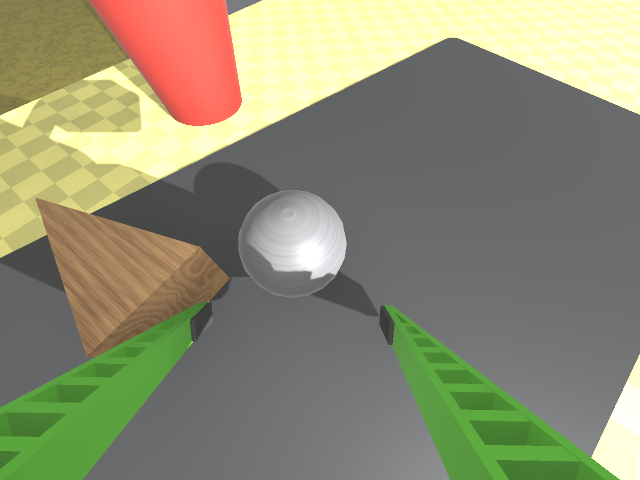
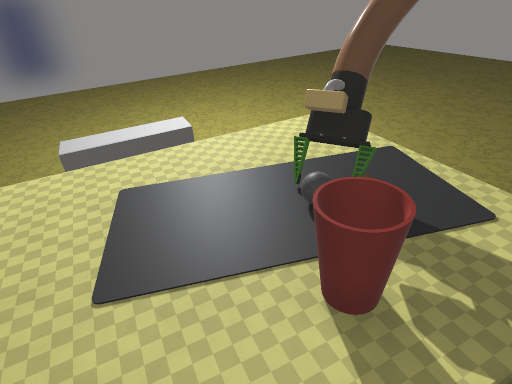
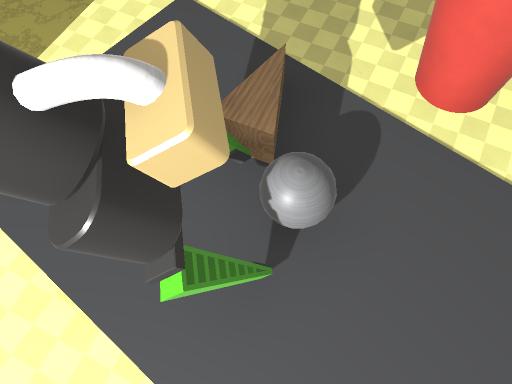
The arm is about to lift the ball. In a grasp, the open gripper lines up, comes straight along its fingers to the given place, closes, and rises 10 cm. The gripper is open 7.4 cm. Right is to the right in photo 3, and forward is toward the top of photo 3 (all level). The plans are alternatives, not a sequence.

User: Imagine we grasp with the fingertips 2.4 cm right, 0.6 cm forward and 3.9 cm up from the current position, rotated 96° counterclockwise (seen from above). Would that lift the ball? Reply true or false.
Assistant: false

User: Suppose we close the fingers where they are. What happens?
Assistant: The fingers miss it, and close on air.

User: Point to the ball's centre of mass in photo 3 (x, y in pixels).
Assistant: (297, 190)

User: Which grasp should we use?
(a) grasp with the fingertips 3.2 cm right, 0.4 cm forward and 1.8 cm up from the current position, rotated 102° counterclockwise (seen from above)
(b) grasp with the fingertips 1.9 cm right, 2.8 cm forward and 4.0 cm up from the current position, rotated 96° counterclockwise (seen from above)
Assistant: (a)

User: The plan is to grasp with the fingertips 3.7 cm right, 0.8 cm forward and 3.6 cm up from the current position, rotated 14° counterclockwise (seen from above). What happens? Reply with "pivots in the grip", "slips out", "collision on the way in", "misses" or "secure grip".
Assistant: slips out

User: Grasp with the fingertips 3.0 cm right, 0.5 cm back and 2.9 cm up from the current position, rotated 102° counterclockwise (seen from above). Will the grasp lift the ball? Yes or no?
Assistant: No

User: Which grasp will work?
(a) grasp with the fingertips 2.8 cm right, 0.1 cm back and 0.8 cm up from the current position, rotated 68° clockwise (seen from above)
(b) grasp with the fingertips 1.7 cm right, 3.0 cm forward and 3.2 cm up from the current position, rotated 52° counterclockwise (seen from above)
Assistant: (a)

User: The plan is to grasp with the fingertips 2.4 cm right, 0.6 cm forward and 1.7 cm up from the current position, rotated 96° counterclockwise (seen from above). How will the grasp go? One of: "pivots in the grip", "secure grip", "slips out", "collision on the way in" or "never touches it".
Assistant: secure grip

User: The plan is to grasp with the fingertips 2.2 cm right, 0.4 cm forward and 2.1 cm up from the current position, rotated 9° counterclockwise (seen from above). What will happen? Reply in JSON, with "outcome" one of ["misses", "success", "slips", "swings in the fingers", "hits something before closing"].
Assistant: {"outcome": "hits something before closing"}

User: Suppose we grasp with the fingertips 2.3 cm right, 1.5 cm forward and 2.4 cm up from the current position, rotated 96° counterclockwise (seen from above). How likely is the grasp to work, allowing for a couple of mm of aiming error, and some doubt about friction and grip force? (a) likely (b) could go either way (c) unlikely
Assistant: b
